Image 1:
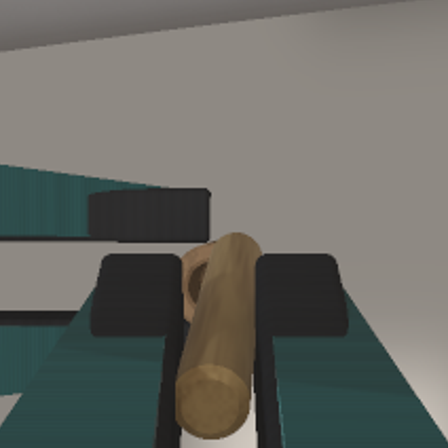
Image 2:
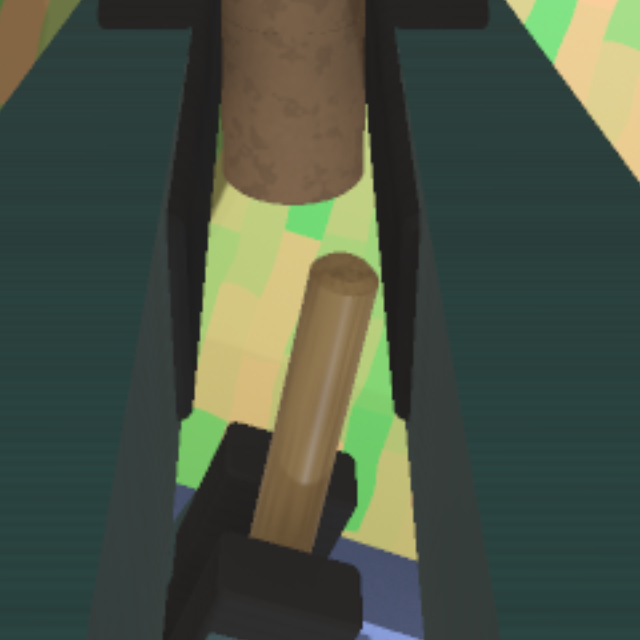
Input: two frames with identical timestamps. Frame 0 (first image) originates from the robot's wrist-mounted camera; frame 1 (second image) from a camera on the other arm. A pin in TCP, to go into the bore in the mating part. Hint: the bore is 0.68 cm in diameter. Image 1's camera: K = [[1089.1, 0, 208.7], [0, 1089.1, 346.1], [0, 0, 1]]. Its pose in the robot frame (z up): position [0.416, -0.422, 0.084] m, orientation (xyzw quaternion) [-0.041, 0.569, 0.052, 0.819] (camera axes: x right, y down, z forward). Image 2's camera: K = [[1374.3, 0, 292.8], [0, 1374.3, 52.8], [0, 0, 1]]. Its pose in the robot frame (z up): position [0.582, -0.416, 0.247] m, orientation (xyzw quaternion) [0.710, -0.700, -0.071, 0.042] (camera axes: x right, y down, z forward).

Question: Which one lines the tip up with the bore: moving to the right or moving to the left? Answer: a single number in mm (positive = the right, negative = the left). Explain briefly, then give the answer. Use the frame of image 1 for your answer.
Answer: Tip at x=236, y=256, bore at x=212, y=287
Gap along the axis ≈ 11.8 mm
Pushed straight in, it lands at x=244, y=252
Its miss has a component of 31.9 px to the right
Scale that way ≈ 7.37 px/mm
Offset = 31.9 / 7.37 = 4.3 mm
Answer: -4.3
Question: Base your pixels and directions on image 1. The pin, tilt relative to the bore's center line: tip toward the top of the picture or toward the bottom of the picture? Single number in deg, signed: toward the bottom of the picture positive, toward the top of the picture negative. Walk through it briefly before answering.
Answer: Tip at x=236, y=256
50 mm back along its center line: x=211, y=397
If it were straight, that would be at x=179, y=286
The difference has a component of 111.9 px toward the bottom of the picture
At about 12.47 px/mm, that's 111.9 / 12.47 = 9.0 mm
Its rear end leans asin(9.0 / 50) = 10° that way, so its tip points toward the top of the picture
Answer: -10
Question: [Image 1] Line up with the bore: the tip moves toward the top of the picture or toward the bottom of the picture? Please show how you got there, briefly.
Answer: Tip at x=236, y=256, bore at x=212, y=287
Gap along the axis ≈ 11.8 mm
Pushed straight in, it lands at x=244, y=252
Its miss has a component of 35.3 px toward the top of the picture
Scale that way ≈ 7.4 px/mm
Offset = 35.3 / 7.4 = 4.8 mm
Answer: down
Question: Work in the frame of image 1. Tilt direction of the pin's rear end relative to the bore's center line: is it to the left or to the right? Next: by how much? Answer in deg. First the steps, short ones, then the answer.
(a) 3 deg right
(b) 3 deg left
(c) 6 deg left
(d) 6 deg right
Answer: Tip at x=236, y=256
50 mm back along its center line: x=211, y=397
If it were straight, that would be at x=179, y=286
The difference has a component of 30.0 px to the right
At about 12.47 px/mm, that's 30.0 / 12.47 = 2.4 mm
Its rear end leans asin(2.4 / 50) = 3° that way, so its tip points to the left
Answer: a
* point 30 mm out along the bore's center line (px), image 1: x=181, y=308
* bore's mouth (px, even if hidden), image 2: x=293, y=173
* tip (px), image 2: x=346, y=267
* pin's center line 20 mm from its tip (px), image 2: x=305, y=437
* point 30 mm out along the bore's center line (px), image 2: x=293, y=462
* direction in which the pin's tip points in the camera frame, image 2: [0.18, -0.89, -0.43]
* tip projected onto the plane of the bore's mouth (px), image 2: x=348, y=149
